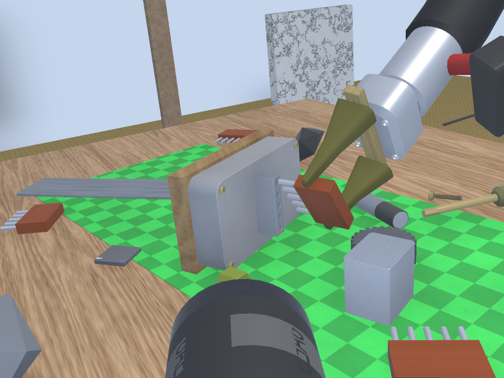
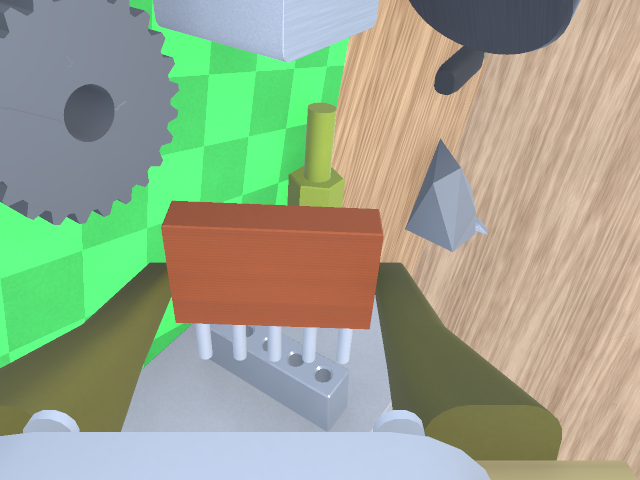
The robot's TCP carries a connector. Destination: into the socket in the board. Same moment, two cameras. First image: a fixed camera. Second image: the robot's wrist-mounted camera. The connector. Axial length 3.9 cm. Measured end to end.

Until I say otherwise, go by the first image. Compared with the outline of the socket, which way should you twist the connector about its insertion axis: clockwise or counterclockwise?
Twist it clockwise.
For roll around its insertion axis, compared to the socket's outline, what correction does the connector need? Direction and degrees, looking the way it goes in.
Clockwise 34°
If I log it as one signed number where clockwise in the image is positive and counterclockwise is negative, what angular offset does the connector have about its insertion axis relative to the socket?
-34°
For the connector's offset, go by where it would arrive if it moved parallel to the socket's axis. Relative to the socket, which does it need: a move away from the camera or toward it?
toward
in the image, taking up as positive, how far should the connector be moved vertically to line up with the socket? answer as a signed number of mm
-7.3 mm
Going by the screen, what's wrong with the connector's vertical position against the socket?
It's high
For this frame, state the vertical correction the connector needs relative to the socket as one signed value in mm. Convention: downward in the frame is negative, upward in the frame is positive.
-7.3 mm
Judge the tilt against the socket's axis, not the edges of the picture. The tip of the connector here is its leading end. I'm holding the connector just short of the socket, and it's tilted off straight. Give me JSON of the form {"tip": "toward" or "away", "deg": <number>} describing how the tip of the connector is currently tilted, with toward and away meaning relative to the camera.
{"tip": "away", "deg": 5}
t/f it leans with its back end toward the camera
true
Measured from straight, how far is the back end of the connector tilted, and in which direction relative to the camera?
5°, toward the camera
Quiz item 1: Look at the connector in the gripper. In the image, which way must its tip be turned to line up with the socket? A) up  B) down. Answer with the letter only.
B
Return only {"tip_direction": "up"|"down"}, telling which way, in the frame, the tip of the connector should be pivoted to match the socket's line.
{"tip_direction": "down"}
